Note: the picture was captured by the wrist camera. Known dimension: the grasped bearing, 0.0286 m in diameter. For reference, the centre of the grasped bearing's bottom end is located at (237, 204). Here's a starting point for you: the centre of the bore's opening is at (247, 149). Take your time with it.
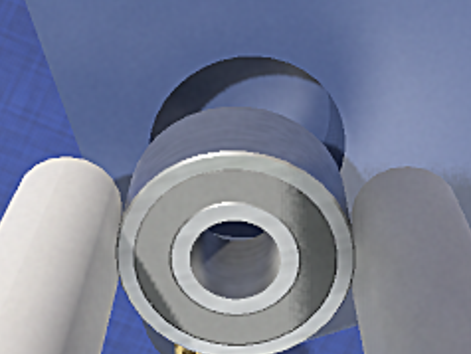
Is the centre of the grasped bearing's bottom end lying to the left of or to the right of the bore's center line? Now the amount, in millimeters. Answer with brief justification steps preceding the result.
Leading end at (237, 204), bore at (247, 149)
Gap along the axis ≈ 14.2 mm
Pushed straight in, it lands at (228, 154)
Its miss has a component of 20.1 px left
Scale that way ≈ 6.77 px/mm
Offset = 20.1 / 6.77 = 3.0 mm
Final answer: Left, 3.0 mm
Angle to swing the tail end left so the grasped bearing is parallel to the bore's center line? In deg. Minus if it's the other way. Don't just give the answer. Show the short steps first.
Leading end at (237, 204)
10 mm back along its center line: (235, 251)
If it were straight, that would be at (244, 248)
The difference has a component of 9.6 px left
At about 8.32 px/mm, that's 9.6 / 8.32 = 1.2 mm
Its tail end leans asin(1.2 / 10) = 7° that way, so its leading end points right
Final answer: -7
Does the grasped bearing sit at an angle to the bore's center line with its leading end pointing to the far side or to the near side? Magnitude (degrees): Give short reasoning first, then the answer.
If it were straight, the grasped bearing would be seen about 31° from end-on
It's seen about 33° from end-on
Its tail end leans 33 - 31 = 2° to the far side, so its leading end points to the near side
Final answer: Near side, 2 degrees
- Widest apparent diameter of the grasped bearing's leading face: 216 px
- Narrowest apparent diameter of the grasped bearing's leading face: 190 px
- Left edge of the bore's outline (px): (150, 169)
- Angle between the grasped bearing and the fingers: 3 degrees
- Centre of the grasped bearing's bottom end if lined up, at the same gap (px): (258, 199)
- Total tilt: 7 degrees
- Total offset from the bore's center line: 3.0 mm
